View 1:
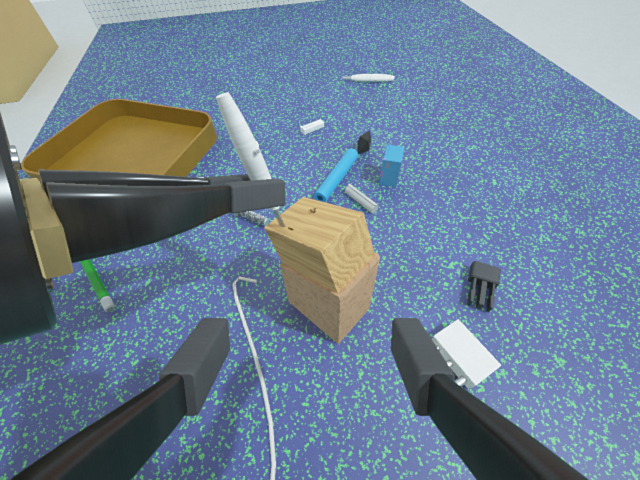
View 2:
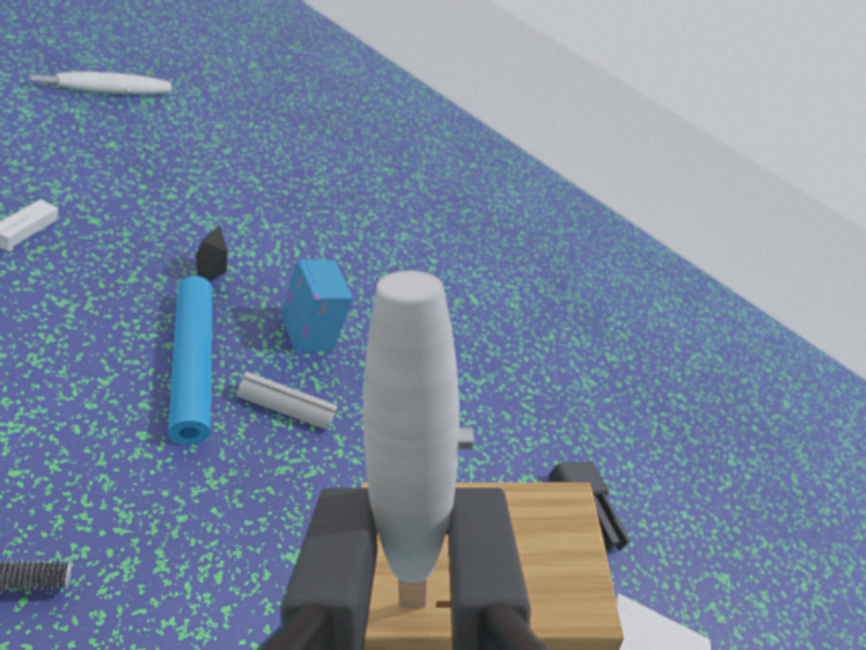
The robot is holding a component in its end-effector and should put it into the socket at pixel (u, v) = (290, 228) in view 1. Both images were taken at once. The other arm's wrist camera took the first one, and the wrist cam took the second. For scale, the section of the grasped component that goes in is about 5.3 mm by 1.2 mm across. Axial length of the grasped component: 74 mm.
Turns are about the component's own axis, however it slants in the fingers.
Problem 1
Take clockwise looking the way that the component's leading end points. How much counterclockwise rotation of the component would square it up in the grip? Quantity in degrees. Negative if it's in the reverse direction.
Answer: 0.0
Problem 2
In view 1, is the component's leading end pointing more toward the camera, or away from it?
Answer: away
